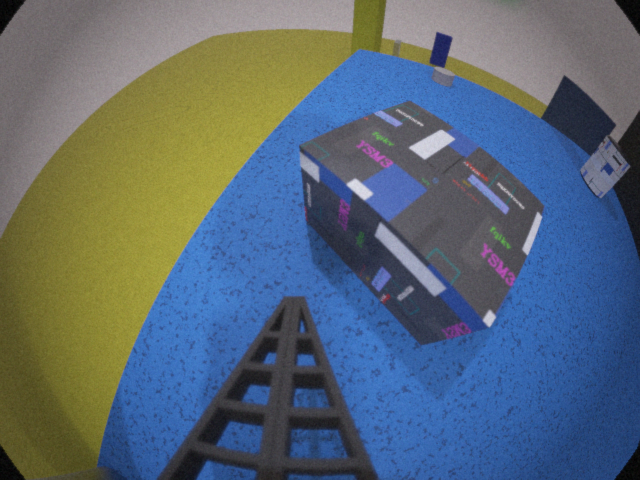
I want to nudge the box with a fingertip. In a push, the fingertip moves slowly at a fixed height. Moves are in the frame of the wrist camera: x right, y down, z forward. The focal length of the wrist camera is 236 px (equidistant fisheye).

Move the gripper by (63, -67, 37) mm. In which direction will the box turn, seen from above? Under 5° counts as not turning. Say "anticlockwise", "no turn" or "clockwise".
clockwise

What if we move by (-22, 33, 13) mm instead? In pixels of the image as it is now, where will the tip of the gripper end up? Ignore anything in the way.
(256, 357)

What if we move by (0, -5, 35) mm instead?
(301, 277)

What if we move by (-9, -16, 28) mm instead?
(282, 258)

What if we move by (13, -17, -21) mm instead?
(331, 268)

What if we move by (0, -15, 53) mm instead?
(303, 255)

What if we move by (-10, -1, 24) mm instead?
(279, 288)

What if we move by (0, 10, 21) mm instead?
(299, 311)

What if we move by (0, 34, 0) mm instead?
(297, 376)
